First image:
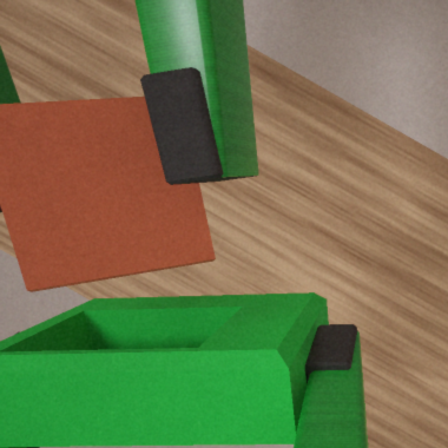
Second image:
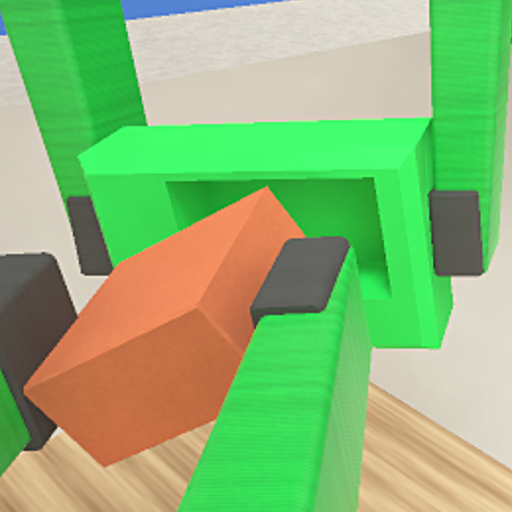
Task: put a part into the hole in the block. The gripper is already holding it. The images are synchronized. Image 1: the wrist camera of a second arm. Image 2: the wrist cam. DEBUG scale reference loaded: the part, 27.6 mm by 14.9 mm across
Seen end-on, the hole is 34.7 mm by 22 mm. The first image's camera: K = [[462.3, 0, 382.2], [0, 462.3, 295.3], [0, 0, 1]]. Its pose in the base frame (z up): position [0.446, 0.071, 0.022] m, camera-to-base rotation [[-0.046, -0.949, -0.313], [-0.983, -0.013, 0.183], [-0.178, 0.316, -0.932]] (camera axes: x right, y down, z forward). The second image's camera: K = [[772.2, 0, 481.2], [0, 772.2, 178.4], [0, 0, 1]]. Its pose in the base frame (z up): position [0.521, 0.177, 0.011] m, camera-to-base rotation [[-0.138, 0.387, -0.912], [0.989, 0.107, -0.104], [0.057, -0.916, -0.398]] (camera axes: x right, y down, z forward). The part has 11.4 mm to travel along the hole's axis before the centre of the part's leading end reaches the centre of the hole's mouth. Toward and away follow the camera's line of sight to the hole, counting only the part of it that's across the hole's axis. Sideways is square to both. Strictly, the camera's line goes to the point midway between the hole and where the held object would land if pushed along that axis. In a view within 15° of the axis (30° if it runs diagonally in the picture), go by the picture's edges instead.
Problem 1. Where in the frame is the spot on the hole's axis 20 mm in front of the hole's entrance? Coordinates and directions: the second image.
[226, 311]
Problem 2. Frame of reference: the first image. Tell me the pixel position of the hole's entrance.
[133, 326]
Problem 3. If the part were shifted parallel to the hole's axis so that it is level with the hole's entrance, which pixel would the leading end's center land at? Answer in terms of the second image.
[254, 226]
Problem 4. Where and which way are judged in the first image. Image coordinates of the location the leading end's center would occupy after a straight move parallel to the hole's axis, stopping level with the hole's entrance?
[145, 331]
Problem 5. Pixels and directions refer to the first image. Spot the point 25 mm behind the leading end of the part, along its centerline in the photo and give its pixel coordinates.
[95, 123]
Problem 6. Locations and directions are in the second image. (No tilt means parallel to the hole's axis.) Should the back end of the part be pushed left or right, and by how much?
Left, 6.7°
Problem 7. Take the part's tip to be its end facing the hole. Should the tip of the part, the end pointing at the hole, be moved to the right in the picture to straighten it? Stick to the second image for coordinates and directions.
Yes
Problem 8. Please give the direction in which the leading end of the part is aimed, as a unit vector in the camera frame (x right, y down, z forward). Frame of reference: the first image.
[0.14, 0.97, 0.21]
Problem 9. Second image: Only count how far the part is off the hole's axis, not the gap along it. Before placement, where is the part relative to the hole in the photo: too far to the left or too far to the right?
It's too far to the left.
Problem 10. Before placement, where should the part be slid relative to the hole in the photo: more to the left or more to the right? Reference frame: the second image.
It should be slid more to the right.
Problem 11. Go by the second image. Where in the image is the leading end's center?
[223, 262]
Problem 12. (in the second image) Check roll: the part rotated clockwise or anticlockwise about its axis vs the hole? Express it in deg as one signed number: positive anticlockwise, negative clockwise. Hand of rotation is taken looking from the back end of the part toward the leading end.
24.3
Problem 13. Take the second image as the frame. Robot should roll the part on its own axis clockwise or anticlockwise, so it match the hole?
clockwise
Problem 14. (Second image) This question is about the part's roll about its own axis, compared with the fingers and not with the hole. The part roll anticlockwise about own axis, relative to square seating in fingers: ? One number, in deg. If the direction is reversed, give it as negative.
24.3
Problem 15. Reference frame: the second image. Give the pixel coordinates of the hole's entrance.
[280, 241]
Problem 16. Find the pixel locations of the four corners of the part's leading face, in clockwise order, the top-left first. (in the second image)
[120, 261], [267, 185], [328, 262], [184, 331]
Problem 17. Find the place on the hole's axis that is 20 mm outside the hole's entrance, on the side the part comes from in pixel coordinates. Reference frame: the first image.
[111, 221]
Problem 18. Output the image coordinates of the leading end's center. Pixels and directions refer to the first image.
[133, 271]
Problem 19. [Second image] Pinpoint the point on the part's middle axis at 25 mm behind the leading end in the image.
[154, 380]
